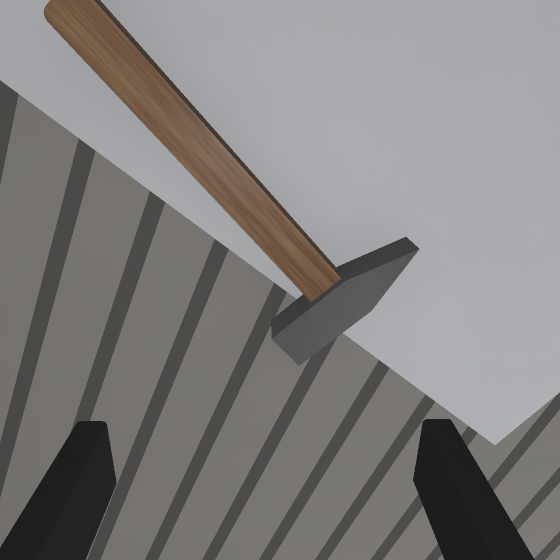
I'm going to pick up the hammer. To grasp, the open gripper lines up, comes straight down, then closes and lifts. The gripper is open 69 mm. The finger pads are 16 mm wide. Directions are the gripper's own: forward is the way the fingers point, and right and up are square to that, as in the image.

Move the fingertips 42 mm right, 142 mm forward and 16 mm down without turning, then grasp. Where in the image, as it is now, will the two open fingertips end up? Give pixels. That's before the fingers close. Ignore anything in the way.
[279, 283] and [403, 283]

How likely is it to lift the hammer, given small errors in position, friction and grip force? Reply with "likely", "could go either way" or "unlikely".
could go either way

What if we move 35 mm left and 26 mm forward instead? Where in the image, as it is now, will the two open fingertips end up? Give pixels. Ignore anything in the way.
[16, 385] and [264, 384]

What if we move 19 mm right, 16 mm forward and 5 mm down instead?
[208, 421] and [464, 419]

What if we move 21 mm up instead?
[99, 374] and [429, 373]

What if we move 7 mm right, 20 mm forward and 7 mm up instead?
[161, 375] and [421, 374]

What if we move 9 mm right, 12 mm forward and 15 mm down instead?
[170, 466] and [429, 463]

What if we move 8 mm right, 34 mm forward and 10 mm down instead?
[181, 395] and [404, 394]

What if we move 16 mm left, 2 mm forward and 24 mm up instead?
[24, 356] and [354, 355]
